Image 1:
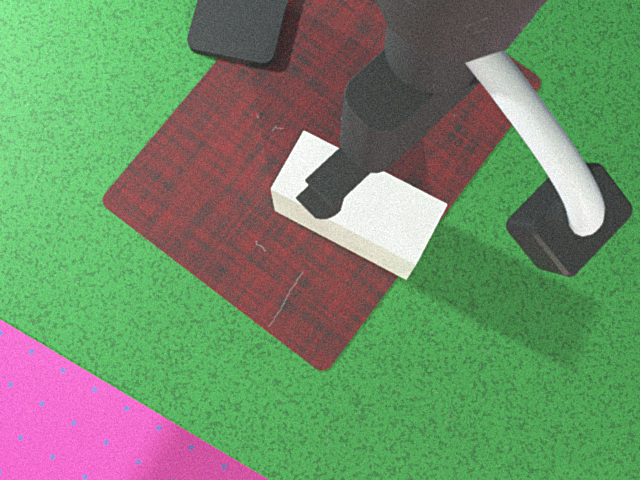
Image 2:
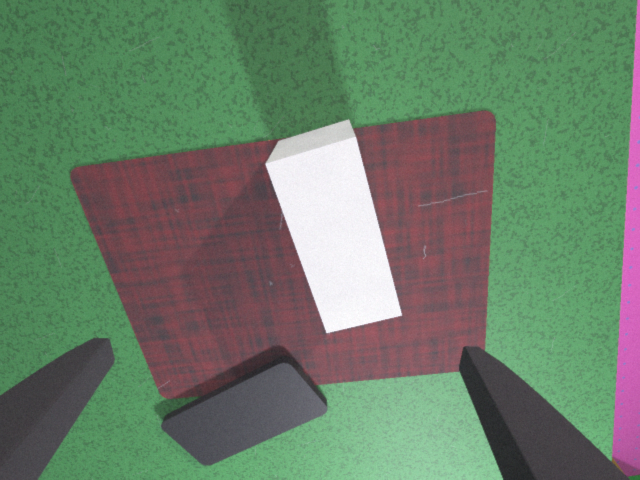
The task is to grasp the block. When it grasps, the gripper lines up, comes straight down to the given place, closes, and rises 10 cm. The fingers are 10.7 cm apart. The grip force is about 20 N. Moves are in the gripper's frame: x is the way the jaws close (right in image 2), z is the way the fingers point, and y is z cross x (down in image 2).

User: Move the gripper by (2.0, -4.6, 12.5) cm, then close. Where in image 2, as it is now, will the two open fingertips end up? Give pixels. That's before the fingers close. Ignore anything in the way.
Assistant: (245, 129) and (440, 133)

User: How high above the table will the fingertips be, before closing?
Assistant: 3.0 cm

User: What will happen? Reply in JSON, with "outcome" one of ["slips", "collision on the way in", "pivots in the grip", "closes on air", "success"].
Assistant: {"outcome": "slips"}
